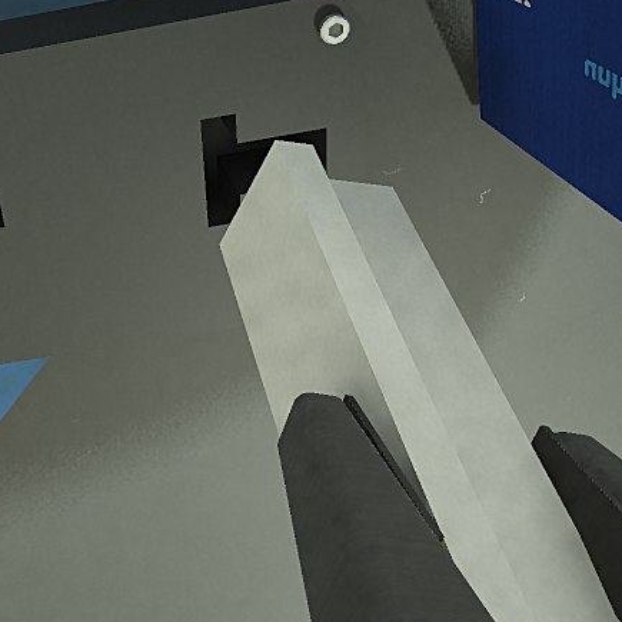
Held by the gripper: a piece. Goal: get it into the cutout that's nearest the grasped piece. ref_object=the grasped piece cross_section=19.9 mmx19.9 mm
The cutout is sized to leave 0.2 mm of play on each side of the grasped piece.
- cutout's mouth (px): (265, 164)
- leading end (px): (309, 197)
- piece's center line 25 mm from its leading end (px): (370, 337)
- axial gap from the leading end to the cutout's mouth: 23 mm
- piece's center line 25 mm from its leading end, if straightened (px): (381, 293)
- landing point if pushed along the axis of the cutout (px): (262, 135)

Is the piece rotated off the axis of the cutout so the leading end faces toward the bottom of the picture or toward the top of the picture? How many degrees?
16 degrees up

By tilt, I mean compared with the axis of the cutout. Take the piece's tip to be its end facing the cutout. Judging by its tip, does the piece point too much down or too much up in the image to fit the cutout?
up

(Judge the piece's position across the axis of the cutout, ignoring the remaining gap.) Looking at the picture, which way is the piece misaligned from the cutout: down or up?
Up

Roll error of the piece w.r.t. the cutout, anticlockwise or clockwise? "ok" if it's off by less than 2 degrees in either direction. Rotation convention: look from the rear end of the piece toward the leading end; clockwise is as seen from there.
clockwise

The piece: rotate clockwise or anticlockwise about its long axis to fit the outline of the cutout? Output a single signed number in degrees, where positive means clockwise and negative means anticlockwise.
-21

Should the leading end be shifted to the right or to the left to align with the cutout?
right

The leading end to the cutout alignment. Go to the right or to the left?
right
